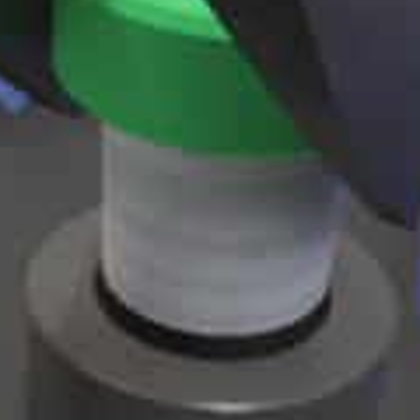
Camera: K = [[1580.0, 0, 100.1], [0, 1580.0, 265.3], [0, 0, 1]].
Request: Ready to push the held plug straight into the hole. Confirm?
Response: Yes. It's lined up and straight, so guide it straight in.
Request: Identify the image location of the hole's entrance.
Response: (212, 286)
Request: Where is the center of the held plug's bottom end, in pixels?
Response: (215, 266)
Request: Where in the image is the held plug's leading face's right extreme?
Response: (327, 277)
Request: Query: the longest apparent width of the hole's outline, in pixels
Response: 239 px
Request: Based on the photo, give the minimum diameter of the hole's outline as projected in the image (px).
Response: 139 px
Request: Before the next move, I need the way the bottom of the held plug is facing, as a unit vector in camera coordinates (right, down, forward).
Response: [-0.04, 0.82, 0.57]
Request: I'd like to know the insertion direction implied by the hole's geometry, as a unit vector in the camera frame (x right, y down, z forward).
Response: [-0.04, 0.82, 0.58]
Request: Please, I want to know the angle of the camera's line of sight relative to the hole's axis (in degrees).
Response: 54°
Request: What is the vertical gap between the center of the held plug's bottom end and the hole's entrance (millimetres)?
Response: 2.1 mm
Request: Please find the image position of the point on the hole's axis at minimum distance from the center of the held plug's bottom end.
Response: (214, 266)
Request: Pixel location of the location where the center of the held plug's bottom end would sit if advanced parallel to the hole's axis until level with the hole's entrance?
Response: (212, 286)
